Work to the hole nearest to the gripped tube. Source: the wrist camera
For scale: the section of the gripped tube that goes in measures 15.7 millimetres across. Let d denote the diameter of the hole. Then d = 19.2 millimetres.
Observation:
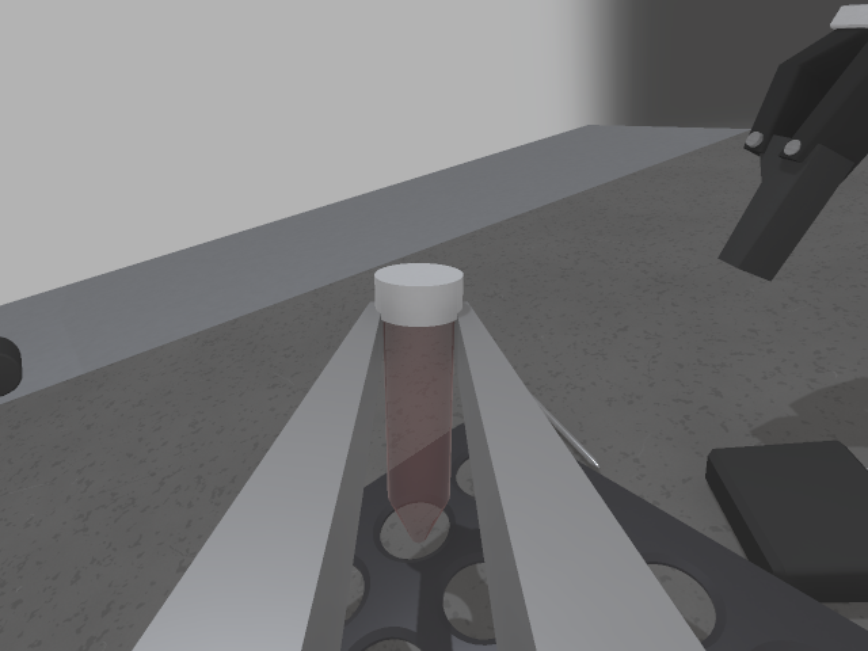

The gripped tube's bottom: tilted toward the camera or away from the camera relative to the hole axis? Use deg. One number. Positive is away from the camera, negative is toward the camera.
-5
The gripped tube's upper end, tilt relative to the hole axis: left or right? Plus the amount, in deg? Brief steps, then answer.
Bottom at (418, 537)
50 mm back along its center line: (418, 363)
If it were straight, that would be at (377, 380)
The difference has a component of 45.6 px right
At about 4.52 px/mm, that's 45.6 / 4.52 = 10.1 mm
Its upper end leans asin(10.1 / 50) = 12° that way, so its bottom points left
=> Right, 12 deg
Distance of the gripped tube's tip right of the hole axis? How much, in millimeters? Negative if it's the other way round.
+0.5
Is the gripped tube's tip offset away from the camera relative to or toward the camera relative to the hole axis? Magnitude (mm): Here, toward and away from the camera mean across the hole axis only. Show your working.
Bottom at (418, 537), hole at (413, 525)
Gap along the axis ≈ 0.6 mm
Pushed straight in, it lands at (419, 538)
Its miss has a component of 14.2 px toward the camera
Scale that way ≈ 3.03 px/mm
Offset = 14.2 / 3.03 = 4.7 mm
=> Toward, 4.7 mm
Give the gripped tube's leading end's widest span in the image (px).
15 px
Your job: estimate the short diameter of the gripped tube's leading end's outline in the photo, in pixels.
11 px
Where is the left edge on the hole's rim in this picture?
(379, 536)
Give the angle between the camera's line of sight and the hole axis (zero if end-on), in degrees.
42 deg
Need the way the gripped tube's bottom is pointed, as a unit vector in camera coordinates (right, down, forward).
[0.00, 0.93, 0.36]
